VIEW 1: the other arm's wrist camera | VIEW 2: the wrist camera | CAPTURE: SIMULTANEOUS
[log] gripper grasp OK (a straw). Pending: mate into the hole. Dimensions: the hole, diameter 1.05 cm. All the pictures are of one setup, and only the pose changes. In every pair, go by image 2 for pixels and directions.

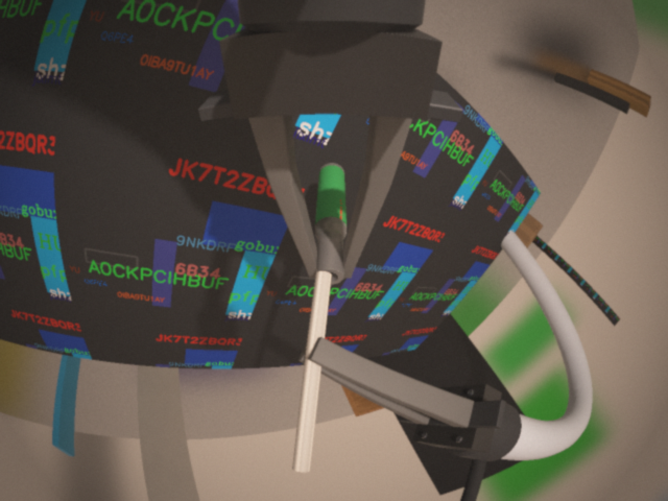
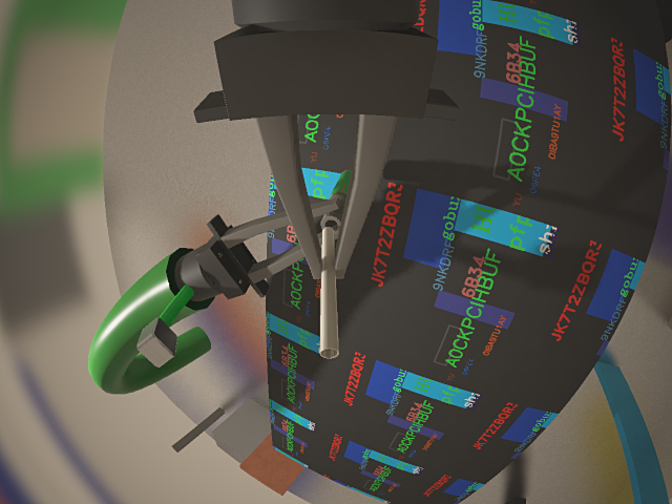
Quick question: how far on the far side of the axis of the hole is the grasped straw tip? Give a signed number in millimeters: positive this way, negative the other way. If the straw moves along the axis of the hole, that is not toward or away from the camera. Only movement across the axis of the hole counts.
+5.9
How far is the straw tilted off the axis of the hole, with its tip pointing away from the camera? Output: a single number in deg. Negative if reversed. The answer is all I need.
+4
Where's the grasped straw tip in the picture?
(328, 231)
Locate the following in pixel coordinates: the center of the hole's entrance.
(331, 225)
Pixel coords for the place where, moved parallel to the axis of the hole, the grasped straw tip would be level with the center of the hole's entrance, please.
(328, 231)

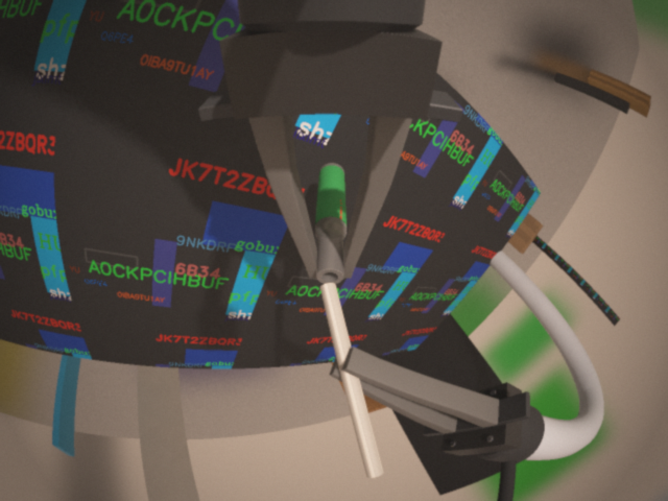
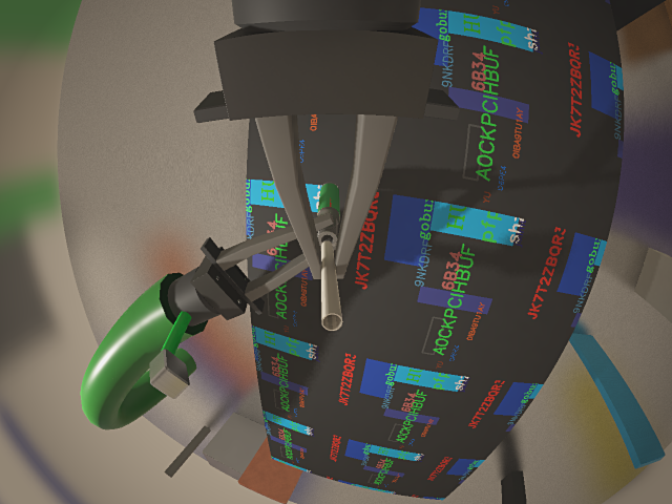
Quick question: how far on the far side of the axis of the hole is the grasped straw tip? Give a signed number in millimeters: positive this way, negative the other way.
+1.4
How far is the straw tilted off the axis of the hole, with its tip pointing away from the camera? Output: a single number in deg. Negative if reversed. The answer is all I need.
+16
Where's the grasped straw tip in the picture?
(327, 246)
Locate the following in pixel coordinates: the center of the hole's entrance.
(327, 240)
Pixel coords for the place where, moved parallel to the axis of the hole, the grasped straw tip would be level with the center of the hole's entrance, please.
(327, 241)

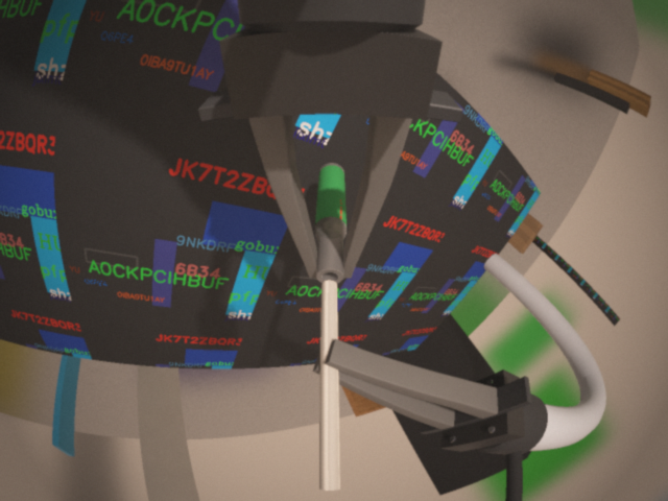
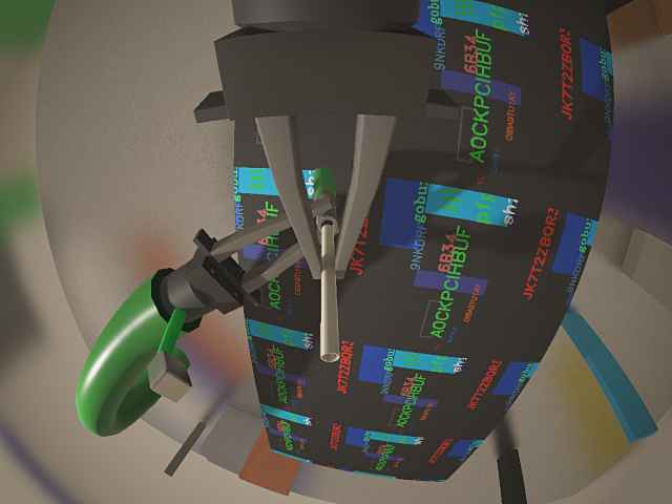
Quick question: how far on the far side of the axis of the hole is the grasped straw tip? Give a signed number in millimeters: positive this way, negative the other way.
+0.4
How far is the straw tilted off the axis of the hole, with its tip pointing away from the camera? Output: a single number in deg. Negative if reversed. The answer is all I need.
0
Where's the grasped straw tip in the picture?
(327, 229)
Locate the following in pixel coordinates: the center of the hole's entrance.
(327, 225)
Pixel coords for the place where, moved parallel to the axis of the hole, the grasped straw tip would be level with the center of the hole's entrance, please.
(327, 225)

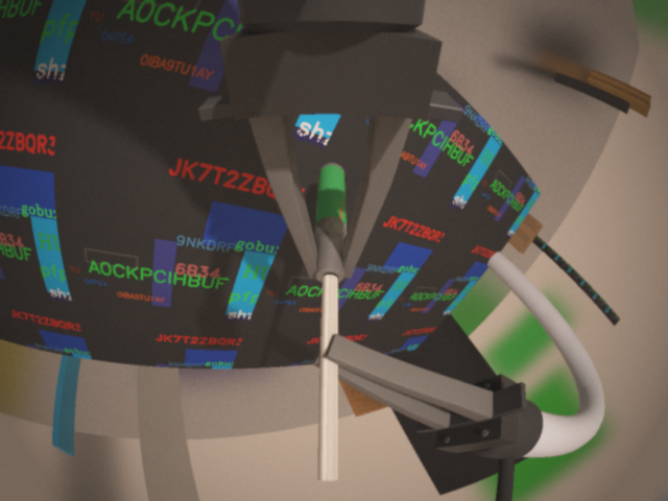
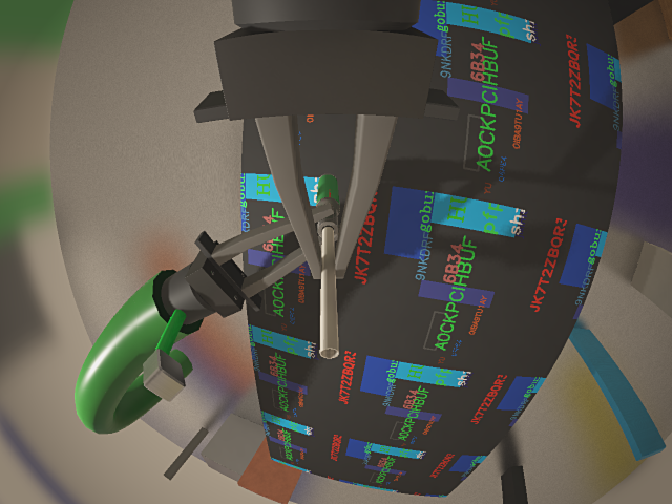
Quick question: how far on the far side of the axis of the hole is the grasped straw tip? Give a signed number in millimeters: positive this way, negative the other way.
0.0
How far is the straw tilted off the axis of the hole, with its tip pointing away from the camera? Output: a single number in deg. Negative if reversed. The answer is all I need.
0
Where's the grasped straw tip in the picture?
(328, 231)
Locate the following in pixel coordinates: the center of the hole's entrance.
(328, 230)
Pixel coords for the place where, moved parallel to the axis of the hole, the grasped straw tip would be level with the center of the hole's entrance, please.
(328, 230)

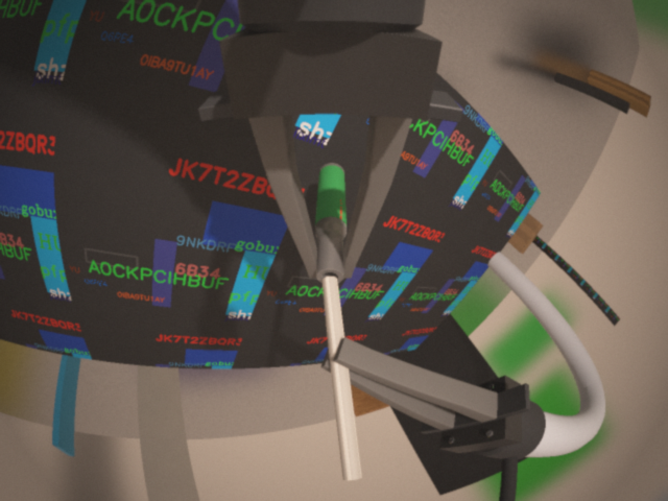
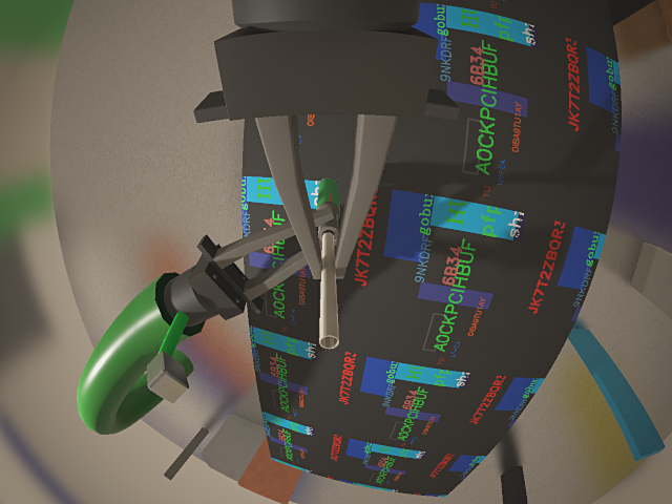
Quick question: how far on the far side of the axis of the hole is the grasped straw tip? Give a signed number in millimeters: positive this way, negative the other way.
+0.5
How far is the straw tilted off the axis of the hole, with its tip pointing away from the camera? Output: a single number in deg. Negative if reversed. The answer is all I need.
+7
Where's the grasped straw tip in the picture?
(328, 237)
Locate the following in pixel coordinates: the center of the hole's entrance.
(328, 235)
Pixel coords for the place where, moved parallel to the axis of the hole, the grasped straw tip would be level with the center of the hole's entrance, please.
(328, 235)
